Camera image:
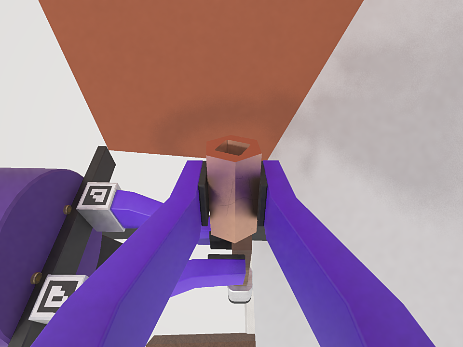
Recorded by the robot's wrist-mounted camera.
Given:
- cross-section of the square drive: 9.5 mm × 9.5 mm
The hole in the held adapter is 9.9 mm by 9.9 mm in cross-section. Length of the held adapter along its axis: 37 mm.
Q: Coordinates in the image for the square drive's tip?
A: (241, 240)
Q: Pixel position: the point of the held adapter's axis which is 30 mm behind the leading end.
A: (232, 164)
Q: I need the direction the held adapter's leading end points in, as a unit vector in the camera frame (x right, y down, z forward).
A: [0.00, 0.85, 0.53]
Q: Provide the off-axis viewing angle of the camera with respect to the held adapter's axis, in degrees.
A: 46°
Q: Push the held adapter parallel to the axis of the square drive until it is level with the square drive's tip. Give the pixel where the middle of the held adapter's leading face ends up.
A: (233, 238)
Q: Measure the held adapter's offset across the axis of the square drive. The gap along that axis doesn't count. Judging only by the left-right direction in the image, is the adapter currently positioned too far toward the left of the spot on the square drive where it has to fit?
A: Yes
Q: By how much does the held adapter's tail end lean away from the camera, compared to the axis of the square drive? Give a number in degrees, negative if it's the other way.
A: +20
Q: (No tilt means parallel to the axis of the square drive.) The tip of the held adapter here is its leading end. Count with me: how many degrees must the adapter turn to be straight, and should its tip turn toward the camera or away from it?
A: 20 degrees, away from the camera.
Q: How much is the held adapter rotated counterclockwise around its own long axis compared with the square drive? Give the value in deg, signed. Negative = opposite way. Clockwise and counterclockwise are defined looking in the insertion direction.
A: -26
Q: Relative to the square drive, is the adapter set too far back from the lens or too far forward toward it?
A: Too far back from the lens, 1.1 mm.
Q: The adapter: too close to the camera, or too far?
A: Too far
